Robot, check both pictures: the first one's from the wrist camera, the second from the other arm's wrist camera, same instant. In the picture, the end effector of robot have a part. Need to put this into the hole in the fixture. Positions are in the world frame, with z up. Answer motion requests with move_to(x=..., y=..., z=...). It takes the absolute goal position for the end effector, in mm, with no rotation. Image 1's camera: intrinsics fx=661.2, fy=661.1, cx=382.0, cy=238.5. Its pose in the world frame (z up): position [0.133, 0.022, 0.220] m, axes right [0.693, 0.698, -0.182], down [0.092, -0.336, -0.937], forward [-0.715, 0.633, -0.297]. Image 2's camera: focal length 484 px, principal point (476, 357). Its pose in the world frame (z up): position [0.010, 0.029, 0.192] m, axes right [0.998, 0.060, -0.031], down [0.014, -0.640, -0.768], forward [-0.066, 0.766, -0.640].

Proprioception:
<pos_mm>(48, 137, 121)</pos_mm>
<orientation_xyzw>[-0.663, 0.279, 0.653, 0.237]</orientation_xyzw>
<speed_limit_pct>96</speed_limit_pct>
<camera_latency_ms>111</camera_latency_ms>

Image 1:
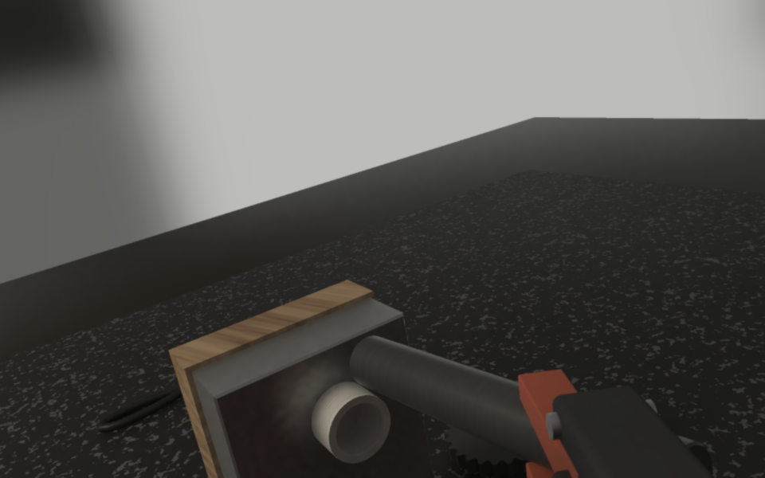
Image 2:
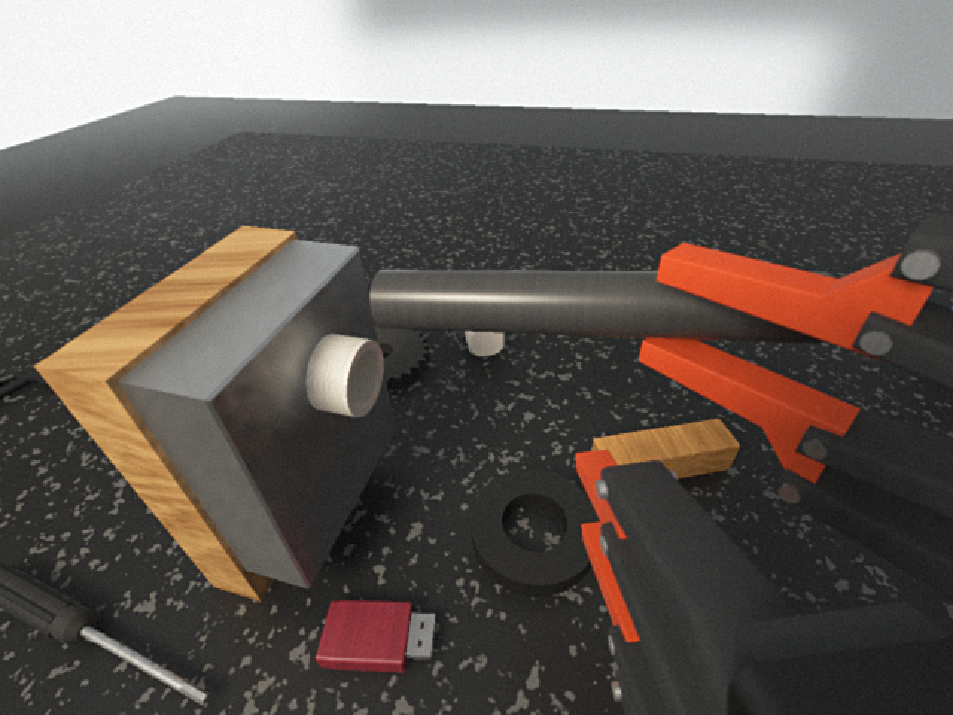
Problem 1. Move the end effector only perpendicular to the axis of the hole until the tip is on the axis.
move_to(x=47, y=131, z=93)
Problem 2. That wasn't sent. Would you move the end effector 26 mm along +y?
move_to(x=48, y=163, z=121)
